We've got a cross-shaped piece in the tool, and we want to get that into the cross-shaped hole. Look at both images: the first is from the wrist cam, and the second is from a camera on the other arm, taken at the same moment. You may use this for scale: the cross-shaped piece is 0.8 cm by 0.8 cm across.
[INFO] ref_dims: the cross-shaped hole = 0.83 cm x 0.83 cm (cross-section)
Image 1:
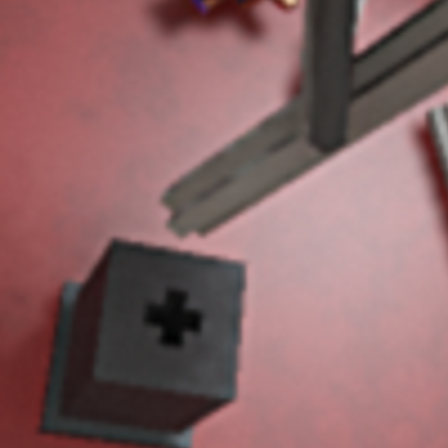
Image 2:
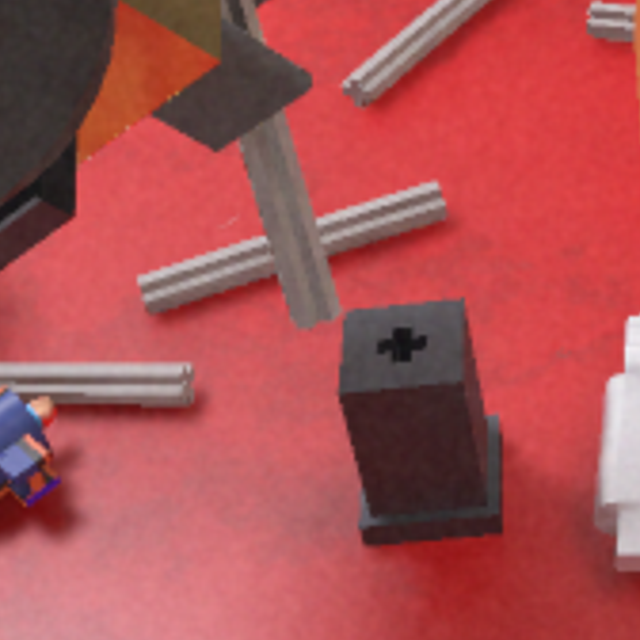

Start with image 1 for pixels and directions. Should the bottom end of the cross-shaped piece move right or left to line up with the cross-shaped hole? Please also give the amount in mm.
1.4 mm right
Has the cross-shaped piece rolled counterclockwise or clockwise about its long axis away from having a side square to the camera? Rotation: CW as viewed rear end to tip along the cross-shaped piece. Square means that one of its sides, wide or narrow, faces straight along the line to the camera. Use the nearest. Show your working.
Across its tip, its midline runs from (162, 194) to (205, 231)
Square to the camera, that would run from (168, 188) to (200, 237)
So it's rolled about 21° counterclockwise
=> Counterclockwise
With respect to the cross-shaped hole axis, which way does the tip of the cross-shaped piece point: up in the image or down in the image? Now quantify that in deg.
5 deg down
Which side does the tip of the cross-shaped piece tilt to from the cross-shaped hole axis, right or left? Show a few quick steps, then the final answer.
Tip at (184, 212)
50 mm back along its center line: (442, 42)
If it were straight, that would be at (317, 43)
The difference has a component of 138.9 px right
At about 9.21 px/mm, that's 138.9 / 9.21 = 15.1 mm
Its rear end leans asin(15.1 / 50) = 18° that way, so its tip points left
=> Left
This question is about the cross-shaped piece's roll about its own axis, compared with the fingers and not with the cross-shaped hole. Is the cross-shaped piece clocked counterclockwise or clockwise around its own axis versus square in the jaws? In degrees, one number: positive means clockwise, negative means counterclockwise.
+26
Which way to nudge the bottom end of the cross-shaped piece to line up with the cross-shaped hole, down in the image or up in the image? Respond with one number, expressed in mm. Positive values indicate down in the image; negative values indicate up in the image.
+12.0
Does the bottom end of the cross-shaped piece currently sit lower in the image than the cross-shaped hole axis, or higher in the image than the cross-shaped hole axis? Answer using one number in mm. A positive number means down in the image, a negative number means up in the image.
-12.0
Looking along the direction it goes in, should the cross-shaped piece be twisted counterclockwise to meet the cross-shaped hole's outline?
Yes.
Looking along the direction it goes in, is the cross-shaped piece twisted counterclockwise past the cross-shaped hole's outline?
No.
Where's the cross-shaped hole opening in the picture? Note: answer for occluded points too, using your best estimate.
(173, 317)
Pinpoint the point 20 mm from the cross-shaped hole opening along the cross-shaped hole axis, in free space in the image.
(214, 277)
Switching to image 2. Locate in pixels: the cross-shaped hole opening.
(401, 344)
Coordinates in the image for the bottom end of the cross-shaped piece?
(317, 317)
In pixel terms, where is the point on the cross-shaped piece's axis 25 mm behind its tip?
(273, 171)
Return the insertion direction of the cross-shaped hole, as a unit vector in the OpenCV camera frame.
[0.09, 0.68, 0.72]
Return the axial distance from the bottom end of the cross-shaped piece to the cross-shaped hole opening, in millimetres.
9.6
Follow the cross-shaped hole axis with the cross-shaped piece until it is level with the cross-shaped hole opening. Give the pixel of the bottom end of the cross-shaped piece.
(328, 362)
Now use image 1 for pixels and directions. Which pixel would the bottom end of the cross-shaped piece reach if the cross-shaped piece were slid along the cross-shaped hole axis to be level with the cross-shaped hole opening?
(166, 234)
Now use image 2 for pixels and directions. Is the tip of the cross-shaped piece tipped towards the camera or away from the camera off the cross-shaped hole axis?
Towards
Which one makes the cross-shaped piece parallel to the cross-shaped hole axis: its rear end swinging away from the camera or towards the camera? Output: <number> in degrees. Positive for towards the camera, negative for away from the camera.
+18
